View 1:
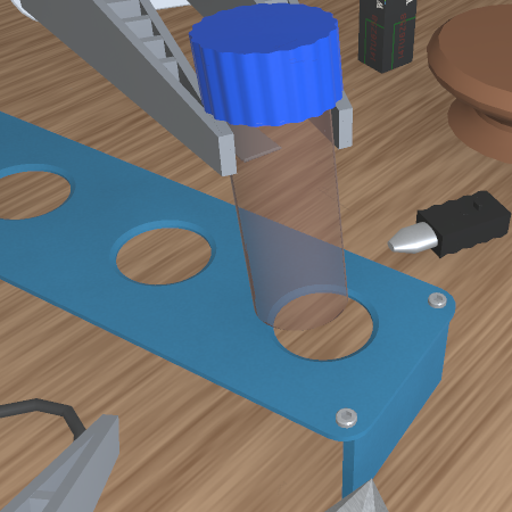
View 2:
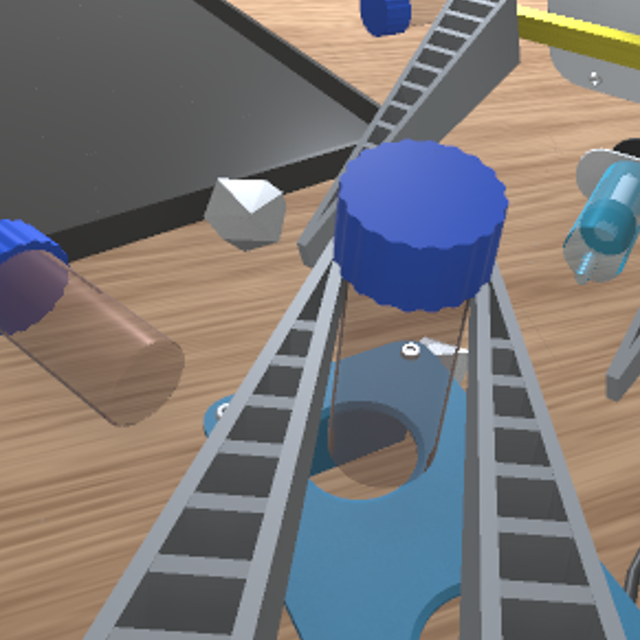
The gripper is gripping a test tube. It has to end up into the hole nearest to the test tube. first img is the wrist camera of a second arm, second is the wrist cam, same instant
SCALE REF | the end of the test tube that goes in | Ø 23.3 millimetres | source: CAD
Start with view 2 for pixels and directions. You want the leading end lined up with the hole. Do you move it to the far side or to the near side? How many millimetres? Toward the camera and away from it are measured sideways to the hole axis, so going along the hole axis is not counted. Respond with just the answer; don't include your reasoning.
far side, 2.8 mm
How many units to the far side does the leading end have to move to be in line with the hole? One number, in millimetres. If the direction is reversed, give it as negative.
2.8
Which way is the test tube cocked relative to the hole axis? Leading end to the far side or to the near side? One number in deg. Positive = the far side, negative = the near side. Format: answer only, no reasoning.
7
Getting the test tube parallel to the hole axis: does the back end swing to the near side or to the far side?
far side
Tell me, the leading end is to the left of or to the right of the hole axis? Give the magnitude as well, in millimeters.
right, 4.6 mm
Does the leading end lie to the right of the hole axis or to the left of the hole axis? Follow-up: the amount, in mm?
right, 4.6 mm
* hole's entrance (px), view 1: (323, 321)
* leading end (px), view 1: (301, 303)
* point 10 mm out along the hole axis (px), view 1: (323, 292)
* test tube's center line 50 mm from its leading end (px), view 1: (276, 116)
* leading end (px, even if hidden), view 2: (382, 441)
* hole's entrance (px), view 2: (360, 448)
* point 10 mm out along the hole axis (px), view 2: (363, 414)
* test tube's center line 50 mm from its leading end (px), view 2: (411, 270)
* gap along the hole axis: 5.6 mm
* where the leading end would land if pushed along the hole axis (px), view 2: (380, 460)
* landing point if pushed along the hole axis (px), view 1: (302, 320)
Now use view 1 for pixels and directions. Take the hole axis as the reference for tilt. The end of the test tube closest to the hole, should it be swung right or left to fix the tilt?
It should be swung left.
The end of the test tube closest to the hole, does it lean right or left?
It leans right.
